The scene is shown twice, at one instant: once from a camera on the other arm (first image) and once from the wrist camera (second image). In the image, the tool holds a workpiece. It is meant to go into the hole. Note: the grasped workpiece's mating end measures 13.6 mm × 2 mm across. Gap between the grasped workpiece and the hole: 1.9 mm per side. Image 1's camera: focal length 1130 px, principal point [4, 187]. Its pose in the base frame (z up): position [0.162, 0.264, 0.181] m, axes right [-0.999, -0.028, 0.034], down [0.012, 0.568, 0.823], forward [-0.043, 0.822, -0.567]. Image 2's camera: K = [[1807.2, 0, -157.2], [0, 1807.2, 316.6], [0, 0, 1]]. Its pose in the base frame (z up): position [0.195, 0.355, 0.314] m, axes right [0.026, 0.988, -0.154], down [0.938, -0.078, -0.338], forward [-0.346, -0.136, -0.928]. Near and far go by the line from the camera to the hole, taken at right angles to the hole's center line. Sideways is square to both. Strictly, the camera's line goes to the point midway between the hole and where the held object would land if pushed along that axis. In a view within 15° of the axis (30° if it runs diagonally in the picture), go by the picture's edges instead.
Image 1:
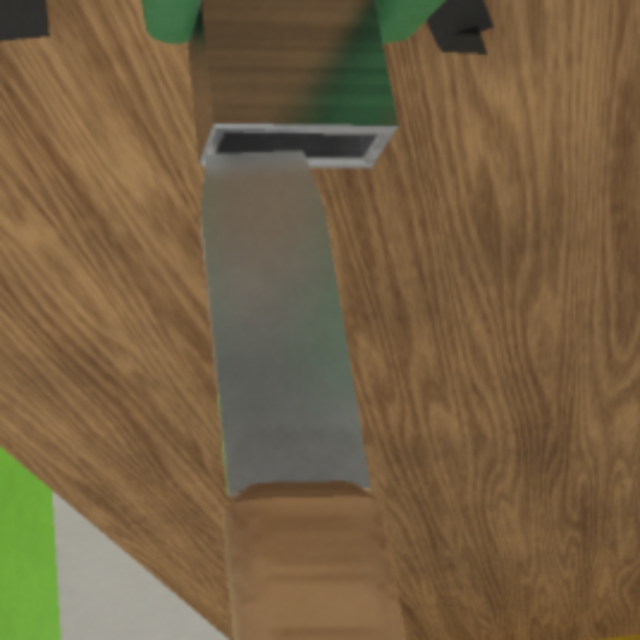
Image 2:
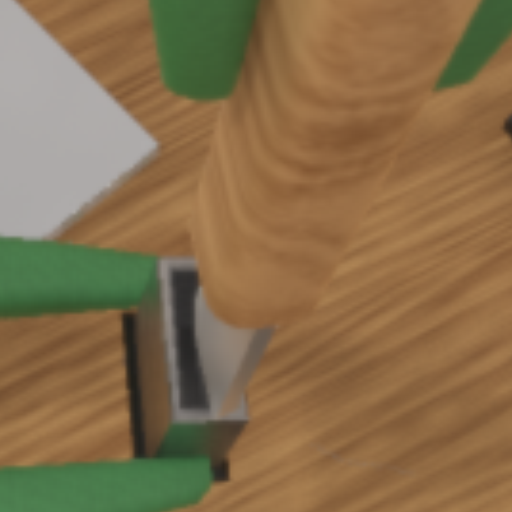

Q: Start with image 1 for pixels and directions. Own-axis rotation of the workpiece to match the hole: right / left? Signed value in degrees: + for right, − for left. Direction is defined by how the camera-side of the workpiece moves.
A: +6

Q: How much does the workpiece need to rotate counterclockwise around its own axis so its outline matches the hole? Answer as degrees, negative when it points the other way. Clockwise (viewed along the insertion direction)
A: -6

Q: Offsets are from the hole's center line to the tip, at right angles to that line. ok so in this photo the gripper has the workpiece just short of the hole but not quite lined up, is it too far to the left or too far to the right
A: too far to the left

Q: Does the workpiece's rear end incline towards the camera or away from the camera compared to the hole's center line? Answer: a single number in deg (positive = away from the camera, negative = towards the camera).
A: -2

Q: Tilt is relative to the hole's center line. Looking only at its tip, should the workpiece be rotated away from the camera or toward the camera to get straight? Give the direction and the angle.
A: Toward the camera, 2°

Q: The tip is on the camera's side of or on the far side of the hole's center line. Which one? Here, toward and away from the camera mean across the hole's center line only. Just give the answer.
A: camera's side

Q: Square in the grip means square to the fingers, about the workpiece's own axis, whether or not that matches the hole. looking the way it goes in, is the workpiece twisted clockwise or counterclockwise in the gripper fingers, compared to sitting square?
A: counterclockwise
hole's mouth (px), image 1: [296, 148]
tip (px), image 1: [253, 154]
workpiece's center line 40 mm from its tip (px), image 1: [299, 501]
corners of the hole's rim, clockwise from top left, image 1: [226, 134], [379, 136], [363, 162], [216, 160]
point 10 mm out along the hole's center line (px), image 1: [307, 225]
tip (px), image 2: [207, 374]
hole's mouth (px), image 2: [202, 336]
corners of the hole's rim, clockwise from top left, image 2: [171, 268], [220, 266], [234, 404], [184, 406]
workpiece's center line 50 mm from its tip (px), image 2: [268, 221]
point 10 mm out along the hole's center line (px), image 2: [215, 309]
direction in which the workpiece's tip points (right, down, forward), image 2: [0.08, 0.31, 0.95]
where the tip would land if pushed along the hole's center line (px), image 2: [206, 376]
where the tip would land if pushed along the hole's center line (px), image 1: [252, 148]
